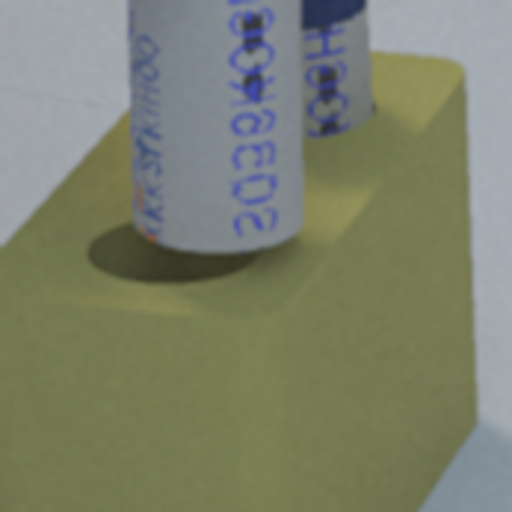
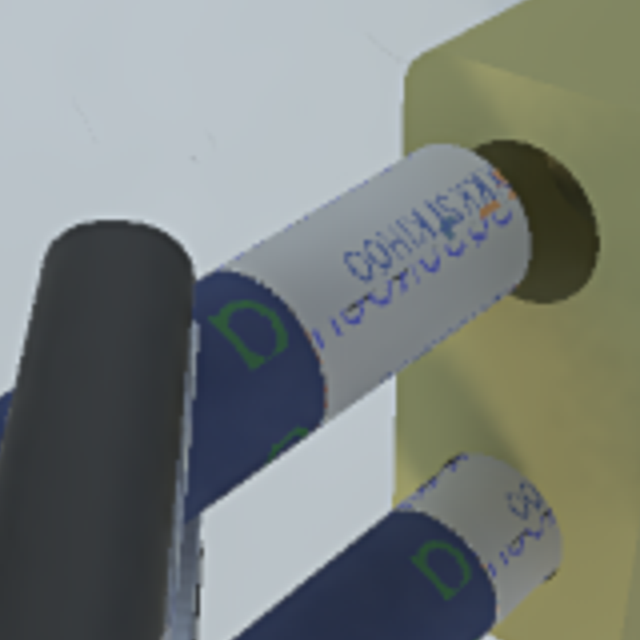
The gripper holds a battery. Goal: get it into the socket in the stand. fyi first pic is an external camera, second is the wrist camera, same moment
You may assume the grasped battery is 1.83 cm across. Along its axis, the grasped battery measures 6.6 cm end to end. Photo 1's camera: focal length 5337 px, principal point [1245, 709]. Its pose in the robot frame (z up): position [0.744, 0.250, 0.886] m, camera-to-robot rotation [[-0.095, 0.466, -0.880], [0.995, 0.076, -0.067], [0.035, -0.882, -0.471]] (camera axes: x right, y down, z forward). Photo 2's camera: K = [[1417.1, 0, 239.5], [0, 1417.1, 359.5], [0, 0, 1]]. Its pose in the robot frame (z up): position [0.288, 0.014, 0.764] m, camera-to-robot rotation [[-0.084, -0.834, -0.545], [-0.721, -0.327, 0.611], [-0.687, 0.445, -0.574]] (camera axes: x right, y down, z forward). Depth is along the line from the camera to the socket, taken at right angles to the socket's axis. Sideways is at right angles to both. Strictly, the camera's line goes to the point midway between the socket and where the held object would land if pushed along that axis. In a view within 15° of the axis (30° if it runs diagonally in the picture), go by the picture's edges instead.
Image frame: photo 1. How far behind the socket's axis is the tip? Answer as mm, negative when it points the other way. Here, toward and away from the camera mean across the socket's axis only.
-1.6
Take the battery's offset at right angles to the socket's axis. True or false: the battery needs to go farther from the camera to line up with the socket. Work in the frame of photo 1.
True
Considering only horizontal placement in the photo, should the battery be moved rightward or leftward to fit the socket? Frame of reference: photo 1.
It should be moved leftward.
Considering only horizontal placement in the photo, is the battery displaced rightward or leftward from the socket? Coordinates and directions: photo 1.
It's displaced rightward.
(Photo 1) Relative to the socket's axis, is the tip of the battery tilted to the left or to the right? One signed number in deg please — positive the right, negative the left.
-2
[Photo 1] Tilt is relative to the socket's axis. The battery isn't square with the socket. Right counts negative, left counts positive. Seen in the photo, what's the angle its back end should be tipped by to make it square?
2°
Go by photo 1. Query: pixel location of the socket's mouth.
[175, 249]
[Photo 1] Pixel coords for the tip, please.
[218, 223]
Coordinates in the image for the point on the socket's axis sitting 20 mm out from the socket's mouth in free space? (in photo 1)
[164, 78]
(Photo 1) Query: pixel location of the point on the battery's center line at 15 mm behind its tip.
[215, 93]
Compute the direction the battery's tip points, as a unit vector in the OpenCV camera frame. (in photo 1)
[-0.06, 0.89, 0.45]
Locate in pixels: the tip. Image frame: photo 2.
[462, 222]
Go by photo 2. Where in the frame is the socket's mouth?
[521, 223]
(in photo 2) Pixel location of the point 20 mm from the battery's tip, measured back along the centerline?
[338, 302]
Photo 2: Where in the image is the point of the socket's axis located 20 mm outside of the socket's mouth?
[405, 302]
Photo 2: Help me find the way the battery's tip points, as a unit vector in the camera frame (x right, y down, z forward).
[0.70, -0.46, 0.54]
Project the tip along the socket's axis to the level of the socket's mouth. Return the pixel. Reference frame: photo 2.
[481, 209]
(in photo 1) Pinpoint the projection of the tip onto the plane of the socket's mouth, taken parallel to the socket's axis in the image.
[220, 253]
